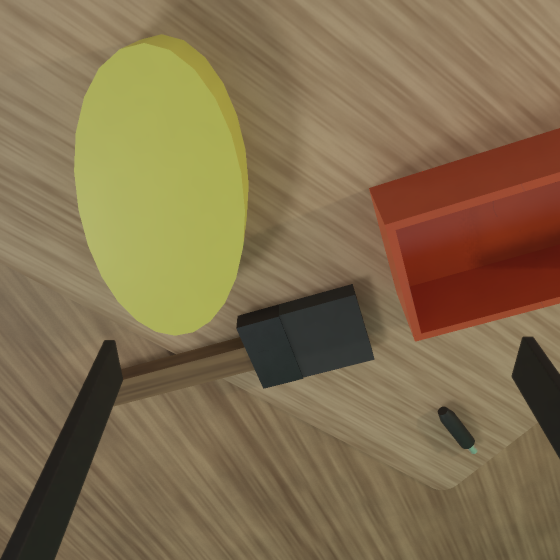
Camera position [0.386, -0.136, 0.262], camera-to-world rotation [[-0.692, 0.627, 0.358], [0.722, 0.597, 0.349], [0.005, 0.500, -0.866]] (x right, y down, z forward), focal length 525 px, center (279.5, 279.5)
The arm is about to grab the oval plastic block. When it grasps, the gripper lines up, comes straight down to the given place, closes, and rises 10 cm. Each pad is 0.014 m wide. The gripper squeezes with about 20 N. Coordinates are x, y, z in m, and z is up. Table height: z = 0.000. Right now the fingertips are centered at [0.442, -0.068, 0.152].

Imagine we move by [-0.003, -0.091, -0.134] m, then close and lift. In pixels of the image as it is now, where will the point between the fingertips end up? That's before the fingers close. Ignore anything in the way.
[152, 37]

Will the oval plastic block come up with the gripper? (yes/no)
no

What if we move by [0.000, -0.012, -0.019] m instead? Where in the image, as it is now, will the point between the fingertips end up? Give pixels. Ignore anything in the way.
[285, 294]

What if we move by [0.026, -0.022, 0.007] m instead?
[188, 384]

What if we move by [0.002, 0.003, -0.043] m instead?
[311, 286]

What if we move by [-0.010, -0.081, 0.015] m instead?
[47, 133]

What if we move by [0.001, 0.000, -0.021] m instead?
[311, 315]

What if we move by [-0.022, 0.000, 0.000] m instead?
[381, 306]

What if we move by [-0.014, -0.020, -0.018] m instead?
[300, 245]
